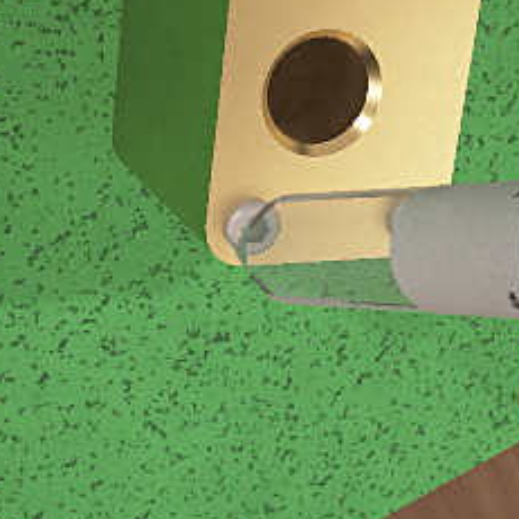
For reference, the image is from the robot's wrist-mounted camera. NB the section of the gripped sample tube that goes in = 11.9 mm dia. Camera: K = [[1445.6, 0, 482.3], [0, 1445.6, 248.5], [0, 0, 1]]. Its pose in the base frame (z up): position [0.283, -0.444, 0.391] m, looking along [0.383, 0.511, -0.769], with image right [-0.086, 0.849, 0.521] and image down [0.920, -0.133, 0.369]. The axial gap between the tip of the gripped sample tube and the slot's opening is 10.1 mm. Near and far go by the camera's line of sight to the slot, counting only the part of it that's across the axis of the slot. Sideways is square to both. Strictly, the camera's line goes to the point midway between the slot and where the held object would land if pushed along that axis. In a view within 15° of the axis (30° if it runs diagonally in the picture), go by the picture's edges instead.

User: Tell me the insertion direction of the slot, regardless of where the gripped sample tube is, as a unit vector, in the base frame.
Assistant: [0.00, 0.00, -1.00]
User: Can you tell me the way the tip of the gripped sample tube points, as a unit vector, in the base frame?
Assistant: [0.35, -0.12, -0.93]
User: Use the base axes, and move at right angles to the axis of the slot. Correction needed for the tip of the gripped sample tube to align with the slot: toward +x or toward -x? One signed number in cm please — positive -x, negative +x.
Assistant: +1.42
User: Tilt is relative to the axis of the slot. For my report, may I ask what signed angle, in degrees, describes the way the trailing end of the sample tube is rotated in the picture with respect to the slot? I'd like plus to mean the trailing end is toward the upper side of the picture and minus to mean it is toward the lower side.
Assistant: +20°
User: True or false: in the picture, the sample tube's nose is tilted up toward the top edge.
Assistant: False
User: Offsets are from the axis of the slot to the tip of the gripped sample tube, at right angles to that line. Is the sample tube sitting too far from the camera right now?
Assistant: No
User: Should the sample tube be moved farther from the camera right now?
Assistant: Yes
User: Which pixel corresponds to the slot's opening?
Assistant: (323, 94)
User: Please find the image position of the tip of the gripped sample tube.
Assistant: (246, 249)
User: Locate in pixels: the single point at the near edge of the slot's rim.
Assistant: (285, 61)
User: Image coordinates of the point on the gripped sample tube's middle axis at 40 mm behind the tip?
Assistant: (460, 249)
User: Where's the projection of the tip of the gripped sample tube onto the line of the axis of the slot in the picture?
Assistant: (361, 119)
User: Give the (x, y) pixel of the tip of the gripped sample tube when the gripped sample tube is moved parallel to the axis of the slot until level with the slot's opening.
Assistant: (212, 217)
